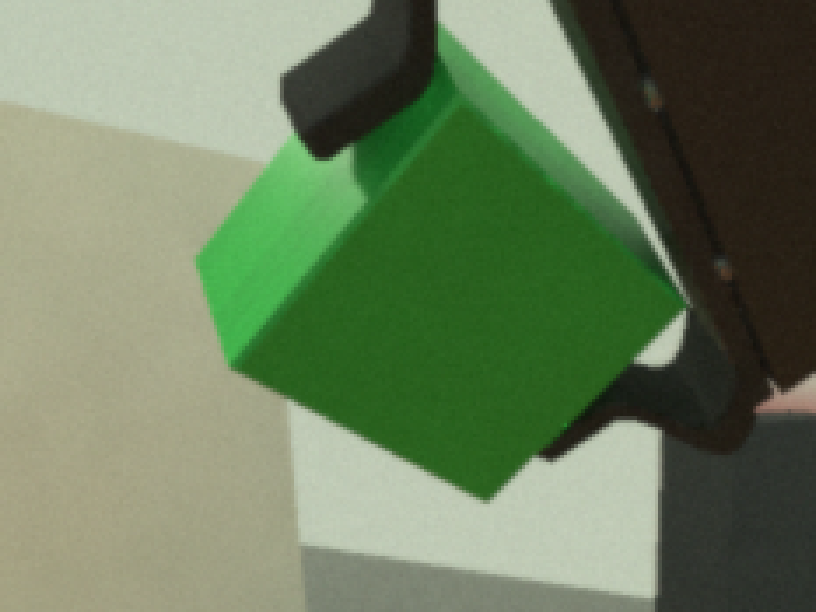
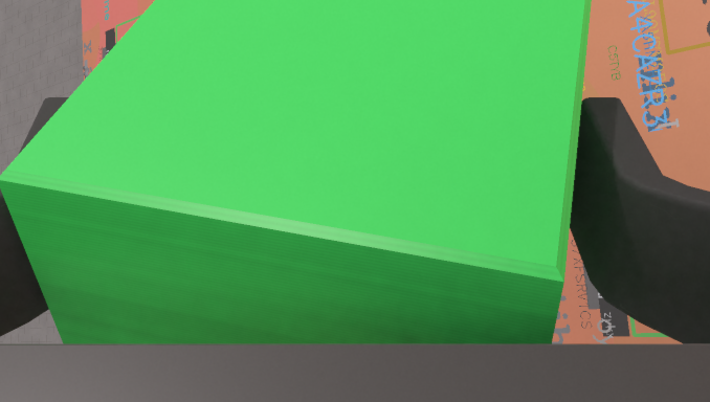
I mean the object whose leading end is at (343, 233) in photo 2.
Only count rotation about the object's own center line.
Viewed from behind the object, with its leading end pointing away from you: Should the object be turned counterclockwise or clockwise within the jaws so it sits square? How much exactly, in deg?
17° counterclockwise

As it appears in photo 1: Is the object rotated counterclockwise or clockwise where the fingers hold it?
counterclockwise

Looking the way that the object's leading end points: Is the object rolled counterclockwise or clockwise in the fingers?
clockwise

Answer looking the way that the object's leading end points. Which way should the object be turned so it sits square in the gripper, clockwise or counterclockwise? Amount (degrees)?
17° counterclockwise
